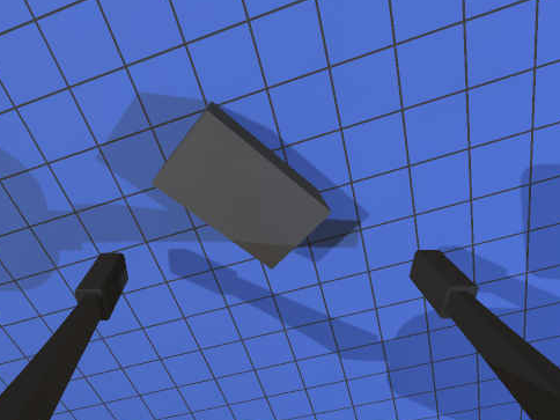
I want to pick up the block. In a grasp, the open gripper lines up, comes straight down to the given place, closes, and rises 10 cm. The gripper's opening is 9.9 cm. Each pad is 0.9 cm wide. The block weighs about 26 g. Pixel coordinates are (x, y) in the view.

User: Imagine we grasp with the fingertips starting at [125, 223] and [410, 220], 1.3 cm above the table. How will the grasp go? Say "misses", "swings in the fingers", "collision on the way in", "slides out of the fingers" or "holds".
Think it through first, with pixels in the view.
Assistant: Way in: clear.
The fingers overlap it by 0.7 cm from their tips.
They meet a corner or a slope.
That's too steep for friction to hold.
Answer: slides out of the fingers
